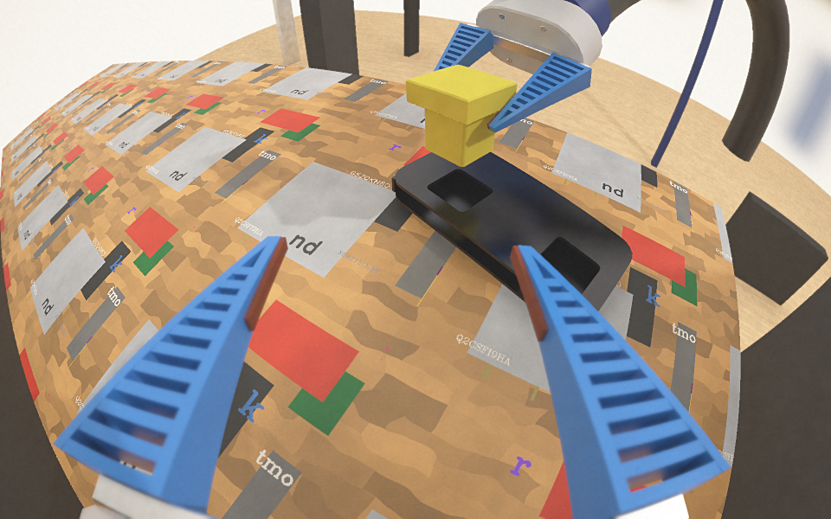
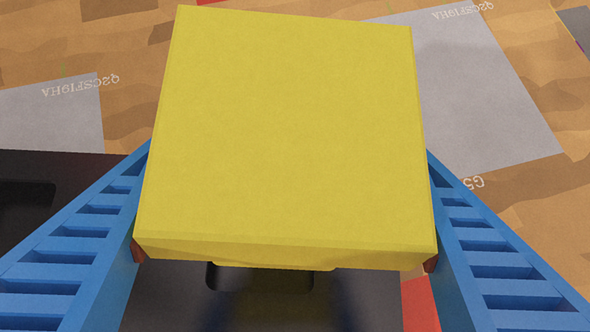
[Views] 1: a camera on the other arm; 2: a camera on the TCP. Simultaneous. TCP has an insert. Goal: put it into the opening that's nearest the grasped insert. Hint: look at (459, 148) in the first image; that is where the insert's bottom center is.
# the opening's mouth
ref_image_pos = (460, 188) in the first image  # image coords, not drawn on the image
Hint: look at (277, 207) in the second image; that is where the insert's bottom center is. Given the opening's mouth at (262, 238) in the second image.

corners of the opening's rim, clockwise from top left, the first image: (424, 187), (458, 167), (495, 190), (462, 213)
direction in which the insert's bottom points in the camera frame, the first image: [0.05, 0.65, 0.76]
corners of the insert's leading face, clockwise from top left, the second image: (222, 149), (336, 157), (338, 271), (208, 265)
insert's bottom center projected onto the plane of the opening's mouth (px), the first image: (455, 185)

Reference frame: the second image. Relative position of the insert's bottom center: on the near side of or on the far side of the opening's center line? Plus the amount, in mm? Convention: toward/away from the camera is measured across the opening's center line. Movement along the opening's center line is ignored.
0.9 mm to the near side

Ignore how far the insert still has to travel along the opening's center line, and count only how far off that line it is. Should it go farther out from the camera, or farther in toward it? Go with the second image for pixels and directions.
Farther out from the camera, 0.9 mm.

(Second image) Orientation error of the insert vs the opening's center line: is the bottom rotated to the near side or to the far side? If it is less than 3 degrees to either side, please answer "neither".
neither

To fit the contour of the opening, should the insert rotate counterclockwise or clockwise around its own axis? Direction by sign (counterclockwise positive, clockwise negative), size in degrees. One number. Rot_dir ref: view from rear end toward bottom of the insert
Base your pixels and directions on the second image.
-0.5
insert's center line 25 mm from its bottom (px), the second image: (283, 171)
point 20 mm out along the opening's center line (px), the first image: (463, 167)

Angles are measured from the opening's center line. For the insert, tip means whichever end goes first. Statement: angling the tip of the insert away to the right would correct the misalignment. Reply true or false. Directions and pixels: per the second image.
true

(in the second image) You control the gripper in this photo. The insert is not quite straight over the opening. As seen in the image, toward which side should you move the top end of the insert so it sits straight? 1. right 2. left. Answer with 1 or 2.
2
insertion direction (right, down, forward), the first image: [0.01, 0.61, 0.79]
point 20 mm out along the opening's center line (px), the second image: (260, 220)
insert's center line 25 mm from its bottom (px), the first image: (461, 115)
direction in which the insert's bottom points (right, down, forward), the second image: [-0.10, 0.43, 0.90]

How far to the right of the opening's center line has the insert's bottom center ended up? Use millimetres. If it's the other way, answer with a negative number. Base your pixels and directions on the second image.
+5.4

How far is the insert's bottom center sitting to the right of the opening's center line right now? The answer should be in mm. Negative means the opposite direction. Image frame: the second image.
+5.4
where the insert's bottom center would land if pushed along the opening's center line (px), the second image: (277, 239)

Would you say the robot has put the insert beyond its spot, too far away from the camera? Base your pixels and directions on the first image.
Yes

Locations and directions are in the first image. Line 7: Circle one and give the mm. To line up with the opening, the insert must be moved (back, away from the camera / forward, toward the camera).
Forward, toward the camera, 3.5 mm
